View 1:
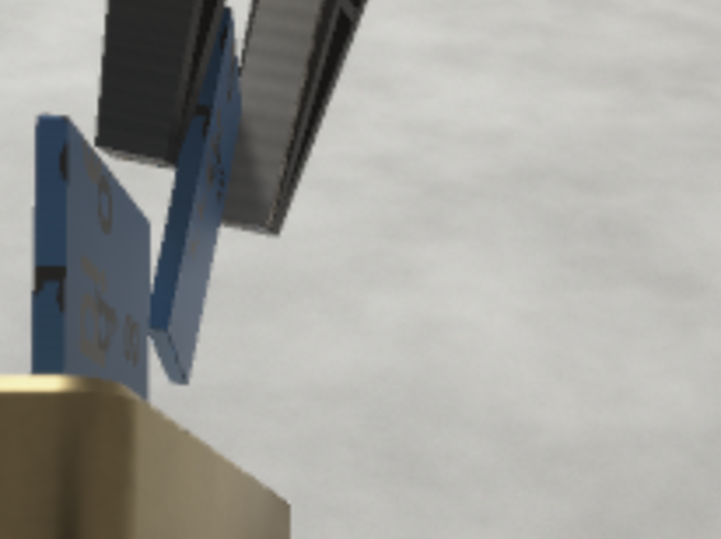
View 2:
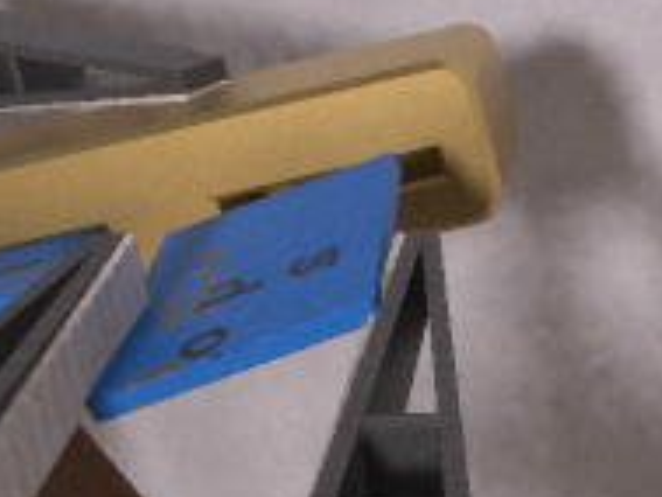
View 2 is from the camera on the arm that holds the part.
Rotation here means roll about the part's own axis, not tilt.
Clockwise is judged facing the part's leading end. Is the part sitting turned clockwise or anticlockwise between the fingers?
Clockwise

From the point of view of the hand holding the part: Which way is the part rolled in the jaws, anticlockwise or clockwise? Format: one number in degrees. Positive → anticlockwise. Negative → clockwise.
18

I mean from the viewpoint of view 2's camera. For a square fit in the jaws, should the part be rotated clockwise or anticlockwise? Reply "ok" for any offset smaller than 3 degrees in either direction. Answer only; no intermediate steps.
Clockwise

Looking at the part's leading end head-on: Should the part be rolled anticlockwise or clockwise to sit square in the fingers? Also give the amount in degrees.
18 degrees anticlockwise
